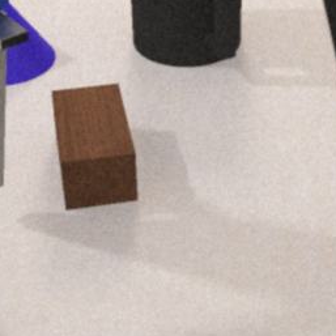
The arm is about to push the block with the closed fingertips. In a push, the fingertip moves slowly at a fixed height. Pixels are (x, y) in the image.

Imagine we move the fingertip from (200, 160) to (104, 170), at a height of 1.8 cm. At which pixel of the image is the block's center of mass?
(93, 143)

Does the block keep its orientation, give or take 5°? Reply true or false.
false
